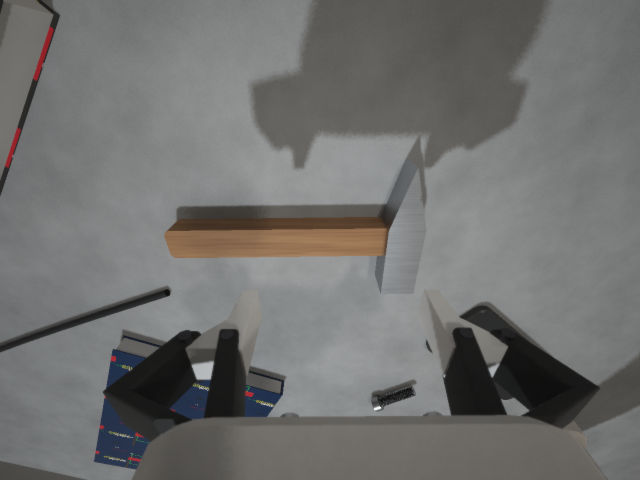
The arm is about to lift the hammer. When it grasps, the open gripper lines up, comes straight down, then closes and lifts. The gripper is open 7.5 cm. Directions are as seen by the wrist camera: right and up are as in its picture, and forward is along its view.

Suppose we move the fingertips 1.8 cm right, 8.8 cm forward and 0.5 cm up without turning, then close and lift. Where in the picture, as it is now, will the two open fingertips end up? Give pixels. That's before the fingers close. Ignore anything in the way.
[307, 272] and [402, 271]

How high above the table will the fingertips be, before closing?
0.8 cm

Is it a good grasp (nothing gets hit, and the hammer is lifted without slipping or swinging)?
No

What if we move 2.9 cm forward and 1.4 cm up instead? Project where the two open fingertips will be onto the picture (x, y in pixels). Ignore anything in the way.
[270, 268] and [401, 267]

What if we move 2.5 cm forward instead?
[269, 294] and [404, 293]

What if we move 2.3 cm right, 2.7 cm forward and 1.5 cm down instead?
[311, 319] and [443, 318]

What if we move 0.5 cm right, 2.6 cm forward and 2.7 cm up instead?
[279, 245] and [412, 245]
